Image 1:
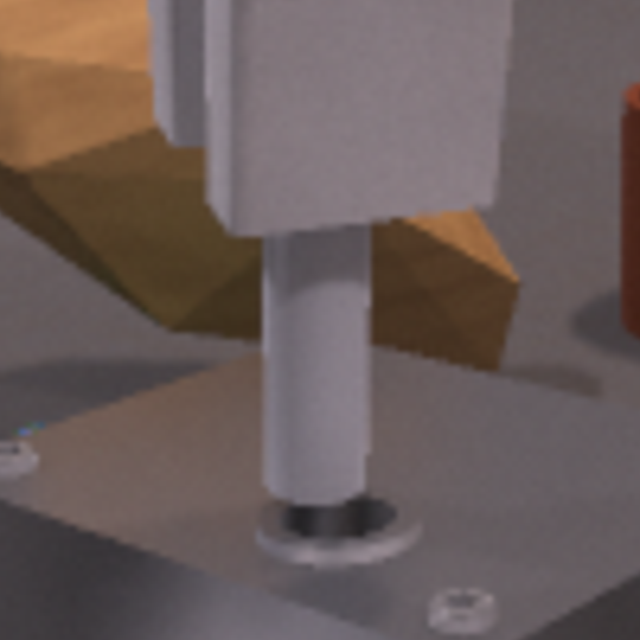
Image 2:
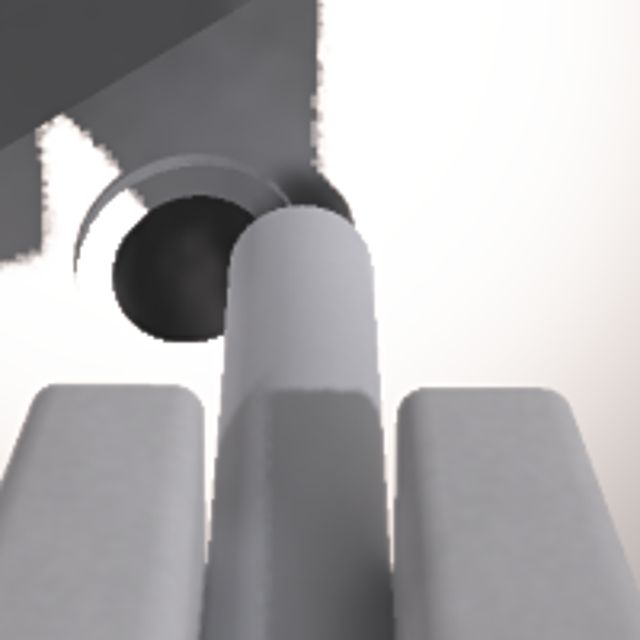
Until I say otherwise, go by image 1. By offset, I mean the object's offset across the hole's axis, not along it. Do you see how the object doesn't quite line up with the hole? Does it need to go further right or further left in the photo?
It needs to go further right.

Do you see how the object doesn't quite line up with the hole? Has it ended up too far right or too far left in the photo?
It's ended up too far left.

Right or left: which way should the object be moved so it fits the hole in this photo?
right

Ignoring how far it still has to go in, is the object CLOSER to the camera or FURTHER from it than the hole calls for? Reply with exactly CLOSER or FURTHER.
FURTHER

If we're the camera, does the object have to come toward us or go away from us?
toward us

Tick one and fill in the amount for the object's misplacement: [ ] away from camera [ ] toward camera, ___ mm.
Away from camera, 6.1 mm

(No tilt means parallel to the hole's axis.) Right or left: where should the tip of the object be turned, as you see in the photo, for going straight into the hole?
right

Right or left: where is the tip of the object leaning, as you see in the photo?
left

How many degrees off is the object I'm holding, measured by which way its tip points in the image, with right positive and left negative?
-3°

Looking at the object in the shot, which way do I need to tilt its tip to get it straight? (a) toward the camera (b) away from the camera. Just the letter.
a
